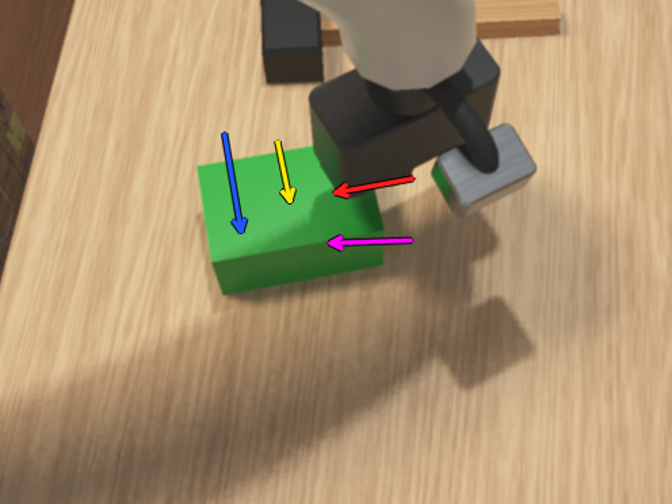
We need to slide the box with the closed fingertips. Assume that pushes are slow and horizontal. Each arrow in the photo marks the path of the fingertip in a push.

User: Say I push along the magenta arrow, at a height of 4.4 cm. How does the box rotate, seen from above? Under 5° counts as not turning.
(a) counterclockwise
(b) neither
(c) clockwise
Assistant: c
